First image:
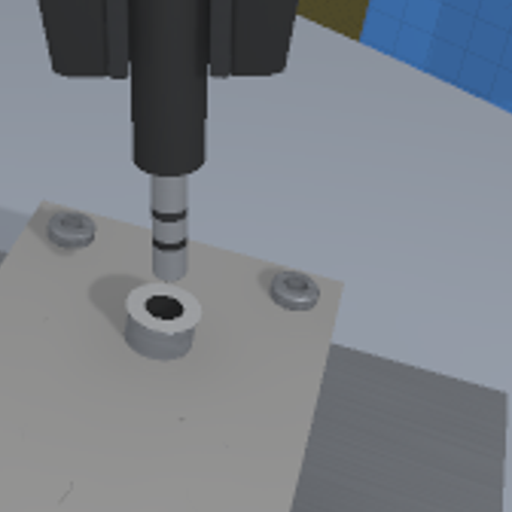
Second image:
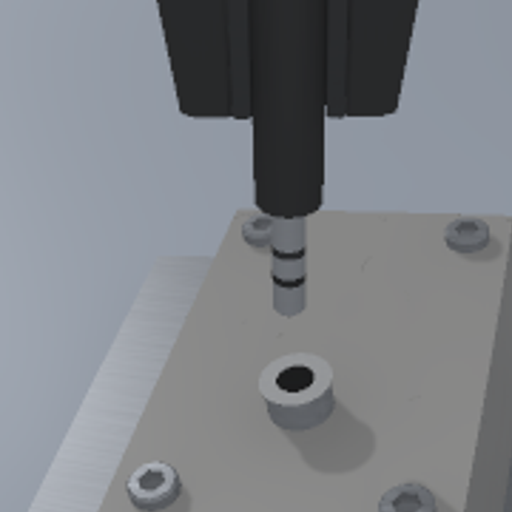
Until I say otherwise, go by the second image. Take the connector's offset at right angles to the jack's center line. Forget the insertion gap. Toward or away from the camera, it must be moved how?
Toward the camera

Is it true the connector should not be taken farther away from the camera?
Yes

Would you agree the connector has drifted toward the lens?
No

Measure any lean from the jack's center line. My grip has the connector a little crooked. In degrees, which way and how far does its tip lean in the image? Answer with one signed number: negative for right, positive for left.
9°

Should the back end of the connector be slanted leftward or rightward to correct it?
It should be slanted leftward.

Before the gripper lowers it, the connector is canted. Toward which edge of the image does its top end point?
Right

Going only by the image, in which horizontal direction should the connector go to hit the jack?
Leftward

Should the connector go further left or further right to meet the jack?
left
